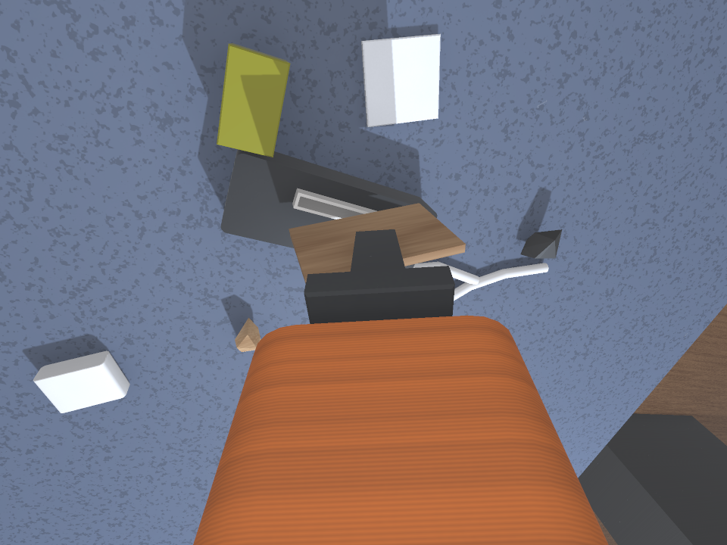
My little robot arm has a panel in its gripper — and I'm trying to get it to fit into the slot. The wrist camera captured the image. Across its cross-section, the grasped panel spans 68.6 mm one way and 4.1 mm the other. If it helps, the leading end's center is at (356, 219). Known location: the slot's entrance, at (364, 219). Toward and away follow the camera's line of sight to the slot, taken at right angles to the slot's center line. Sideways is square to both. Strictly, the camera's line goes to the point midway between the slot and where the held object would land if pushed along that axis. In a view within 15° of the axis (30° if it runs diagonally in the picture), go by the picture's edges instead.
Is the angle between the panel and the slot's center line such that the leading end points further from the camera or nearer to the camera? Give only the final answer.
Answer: Nearer

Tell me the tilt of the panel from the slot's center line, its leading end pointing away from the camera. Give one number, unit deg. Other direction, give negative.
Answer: -3

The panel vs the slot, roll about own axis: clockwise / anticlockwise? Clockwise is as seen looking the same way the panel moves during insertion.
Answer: Anticlockwise

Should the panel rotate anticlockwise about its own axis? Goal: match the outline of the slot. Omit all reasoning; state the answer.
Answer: No

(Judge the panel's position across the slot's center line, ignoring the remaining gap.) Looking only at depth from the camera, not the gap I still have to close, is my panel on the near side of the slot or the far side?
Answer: It's on the near side.

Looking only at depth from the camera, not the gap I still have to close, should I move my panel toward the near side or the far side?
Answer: Toward the far side.

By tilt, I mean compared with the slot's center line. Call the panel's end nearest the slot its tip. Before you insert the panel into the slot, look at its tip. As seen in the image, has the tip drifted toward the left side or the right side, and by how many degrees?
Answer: The left side, 3 degrees

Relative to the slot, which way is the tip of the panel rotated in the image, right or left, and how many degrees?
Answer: Left, 3 degrees
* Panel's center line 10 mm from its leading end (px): (362, 227)
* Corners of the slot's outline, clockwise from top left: (300, 196), (423, 230), (419, 239), (297, 206)
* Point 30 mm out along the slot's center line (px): (379, 244)
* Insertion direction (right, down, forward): [-0.23, -0.50, 0.83]
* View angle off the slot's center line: 26°
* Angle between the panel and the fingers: 17°
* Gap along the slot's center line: 2 mm
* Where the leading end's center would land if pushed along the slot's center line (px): (355, 217)
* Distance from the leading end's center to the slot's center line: 5 mm
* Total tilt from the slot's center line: 4°
